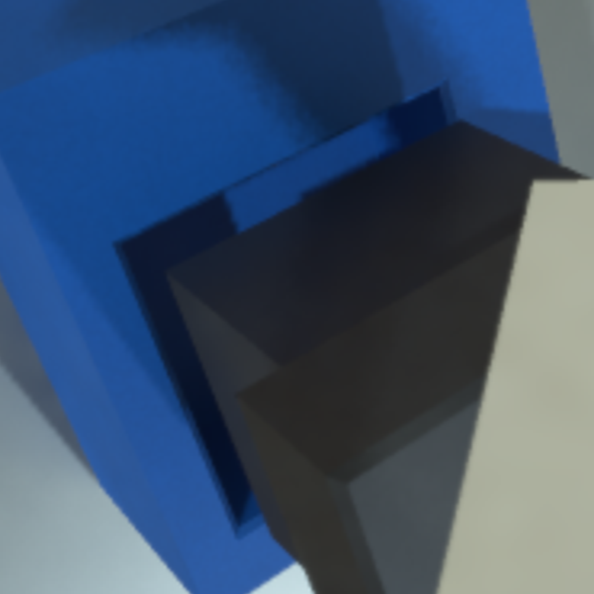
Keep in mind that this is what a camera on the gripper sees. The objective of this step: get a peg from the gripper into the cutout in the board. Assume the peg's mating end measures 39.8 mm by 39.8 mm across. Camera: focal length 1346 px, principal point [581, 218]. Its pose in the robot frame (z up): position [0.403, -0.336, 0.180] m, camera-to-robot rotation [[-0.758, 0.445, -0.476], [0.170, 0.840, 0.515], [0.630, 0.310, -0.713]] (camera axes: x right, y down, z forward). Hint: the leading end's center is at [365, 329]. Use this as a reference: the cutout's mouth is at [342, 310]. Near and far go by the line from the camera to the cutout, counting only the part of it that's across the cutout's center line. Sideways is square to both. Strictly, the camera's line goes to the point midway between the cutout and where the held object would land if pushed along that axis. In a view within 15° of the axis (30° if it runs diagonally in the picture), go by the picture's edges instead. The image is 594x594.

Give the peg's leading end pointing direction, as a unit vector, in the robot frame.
[0.00, 0.00, -1.00]

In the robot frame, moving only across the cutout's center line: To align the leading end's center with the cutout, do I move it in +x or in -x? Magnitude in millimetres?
-x, 1.0 mm

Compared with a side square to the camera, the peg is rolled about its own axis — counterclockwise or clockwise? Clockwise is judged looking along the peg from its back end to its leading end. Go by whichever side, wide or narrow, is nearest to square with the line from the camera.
Clockwise

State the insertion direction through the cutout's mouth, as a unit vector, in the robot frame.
[0.00, 0.00, -1.00]

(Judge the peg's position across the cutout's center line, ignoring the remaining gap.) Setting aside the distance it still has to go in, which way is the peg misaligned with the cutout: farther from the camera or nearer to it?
Nearer

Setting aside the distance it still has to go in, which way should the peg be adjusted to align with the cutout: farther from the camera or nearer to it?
Farther

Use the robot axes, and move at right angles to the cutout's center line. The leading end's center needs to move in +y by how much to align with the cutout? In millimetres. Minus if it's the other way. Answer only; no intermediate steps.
+1.5

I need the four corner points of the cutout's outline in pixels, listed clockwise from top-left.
[123, 246], [442, 88], [511, 360], [242, 531]

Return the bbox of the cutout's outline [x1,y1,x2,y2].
[123, 88, 511, 531]

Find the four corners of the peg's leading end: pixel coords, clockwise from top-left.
[164, 271], [460, 119], [523, 374], [271, 536]

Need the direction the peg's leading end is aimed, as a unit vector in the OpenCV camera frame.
[-0.63, -0.31, 0.71]

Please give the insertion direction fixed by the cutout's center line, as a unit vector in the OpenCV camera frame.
[-0.63, -0.31, 0.71]

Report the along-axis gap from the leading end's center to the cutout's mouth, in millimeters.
8.2 mm

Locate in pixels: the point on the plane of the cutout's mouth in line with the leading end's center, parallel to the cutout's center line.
[332, 305]
